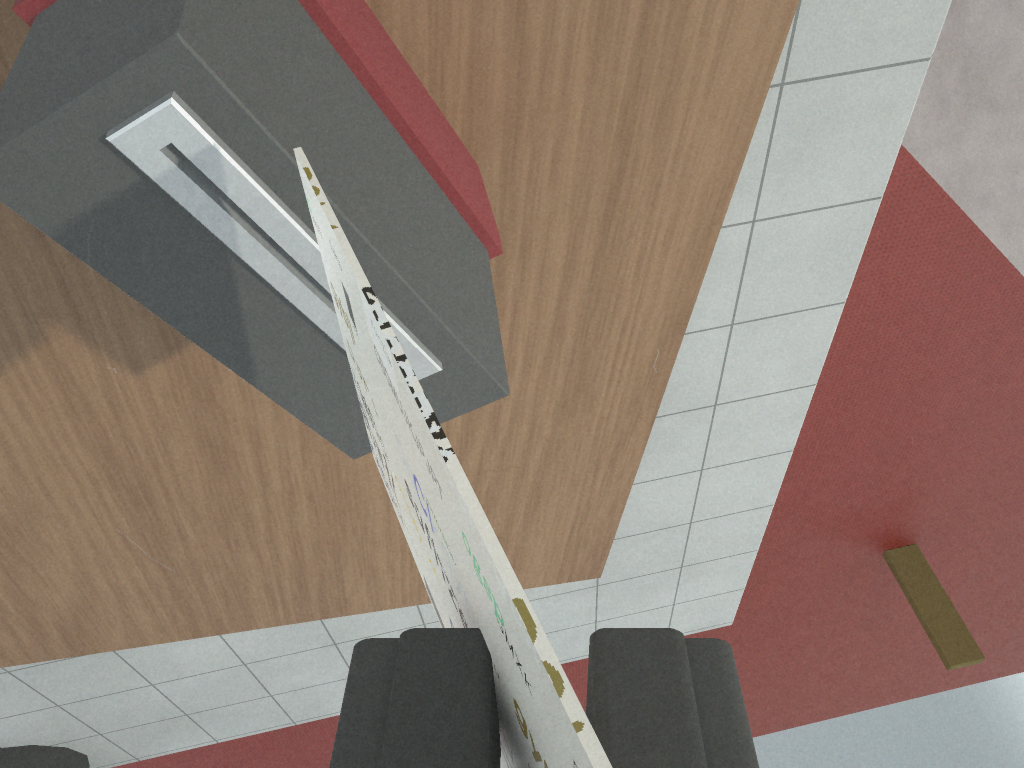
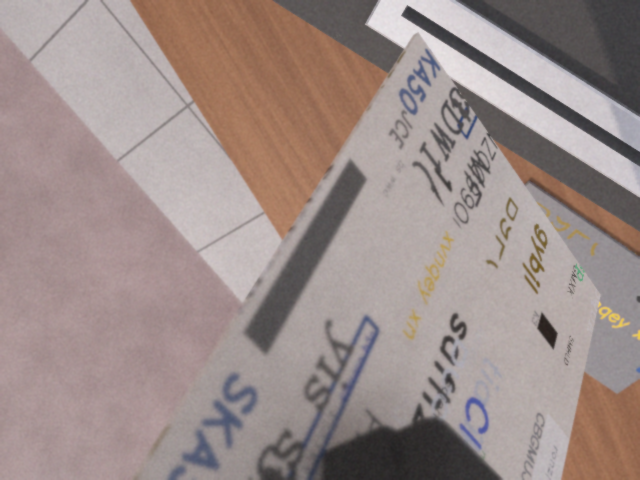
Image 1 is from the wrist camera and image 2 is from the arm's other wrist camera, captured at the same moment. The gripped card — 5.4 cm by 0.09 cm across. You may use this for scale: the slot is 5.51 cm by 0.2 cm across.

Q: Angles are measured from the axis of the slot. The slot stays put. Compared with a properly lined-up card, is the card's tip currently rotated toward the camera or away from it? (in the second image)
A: The tip is rotated 16° toward the camera.

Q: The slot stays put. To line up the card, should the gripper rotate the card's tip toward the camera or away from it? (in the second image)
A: Rotate the tip 16° away from the camera.

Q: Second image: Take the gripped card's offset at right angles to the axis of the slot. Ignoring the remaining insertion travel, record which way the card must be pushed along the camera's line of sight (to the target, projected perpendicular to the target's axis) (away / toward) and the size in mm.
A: Toward, 7.0 mm

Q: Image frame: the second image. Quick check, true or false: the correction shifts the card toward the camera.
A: True

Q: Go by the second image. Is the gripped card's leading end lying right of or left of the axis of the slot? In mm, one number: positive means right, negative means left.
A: -3.6

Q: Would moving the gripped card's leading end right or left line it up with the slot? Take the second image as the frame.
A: right

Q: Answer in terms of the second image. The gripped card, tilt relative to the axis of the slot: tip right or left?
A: right

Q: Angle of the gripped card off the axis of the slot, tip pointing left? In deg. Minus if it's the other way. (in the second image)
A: -9

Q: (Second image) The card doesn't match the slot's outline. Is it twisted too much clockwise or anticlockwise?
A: clockwise

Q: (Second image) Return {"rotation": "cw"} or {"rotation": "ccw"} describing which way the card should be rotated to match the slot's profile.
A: {"rotation": "ccw"}

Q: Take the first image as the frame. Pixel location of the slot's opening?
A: (303, 276)

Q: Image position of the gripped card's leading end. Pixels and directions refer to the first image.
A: (343, 327)

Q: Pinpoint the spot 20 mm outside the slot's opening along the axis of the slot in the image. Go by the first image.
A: (298, 377)

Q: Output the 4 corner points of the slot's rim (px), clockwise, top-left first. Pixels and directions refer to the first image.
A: (161, 151), (173, 144), (406, 366), (397, 371)

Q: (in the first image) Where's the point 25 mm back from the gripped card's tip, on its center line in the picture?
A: (395, 450)

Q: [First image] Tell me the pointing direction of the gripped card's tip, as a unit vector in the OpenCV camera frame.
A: [-0.39, -0.62, 0.68]

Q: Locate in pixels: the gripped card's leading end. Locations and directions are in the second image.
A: (515, 175)

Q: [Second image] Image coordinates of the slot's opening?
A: (546, 100)

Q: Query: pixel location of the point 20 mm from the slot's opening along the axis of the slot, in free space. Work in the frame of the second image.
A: (544, 145)

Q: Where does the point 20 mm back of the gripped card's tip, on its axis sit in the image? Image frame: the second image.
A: (481, 267)

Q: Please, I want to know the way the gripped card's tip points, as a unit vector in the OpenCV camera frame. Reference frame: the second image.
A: [0.40, -0.68, 0.62]

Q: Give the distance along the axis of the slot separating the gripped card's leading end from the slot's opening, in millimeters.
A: 15.2

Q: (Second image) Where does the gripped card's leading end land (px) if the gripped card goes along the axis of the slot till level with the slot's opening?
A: (520, 139)

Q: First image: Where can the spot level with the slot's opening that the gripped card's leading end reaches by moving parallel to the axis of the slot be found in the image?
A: (343, 252)

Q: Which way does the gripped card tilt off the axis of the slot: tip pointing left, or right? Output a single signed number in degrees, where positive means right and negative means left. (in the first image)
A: -14

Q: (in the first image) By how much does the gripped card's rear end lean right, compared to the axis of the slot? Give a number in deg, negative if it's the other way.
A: 14
